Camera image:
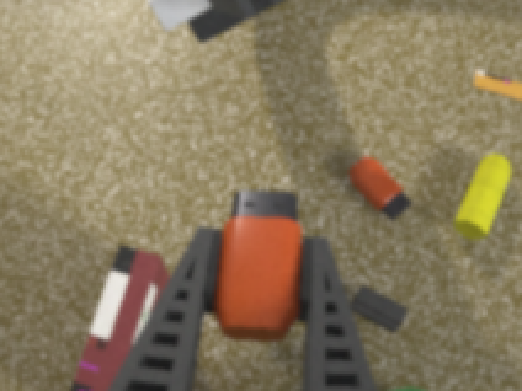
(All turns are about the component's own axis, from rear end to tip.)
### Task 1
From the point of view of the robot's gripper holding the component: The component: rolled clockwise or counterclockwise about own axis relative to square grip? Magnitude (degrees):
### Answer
5° counterclockwise
